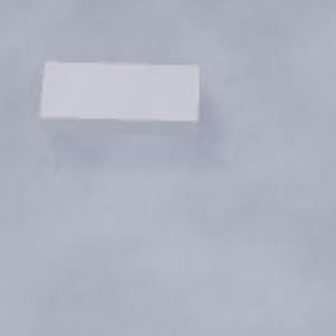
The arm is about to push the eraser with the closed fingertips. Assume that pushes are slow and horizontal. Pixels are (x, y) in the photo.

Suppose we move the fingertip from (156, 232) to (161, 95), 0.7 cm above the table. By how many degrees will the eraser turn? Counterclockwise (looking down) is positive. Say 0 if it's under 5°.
37
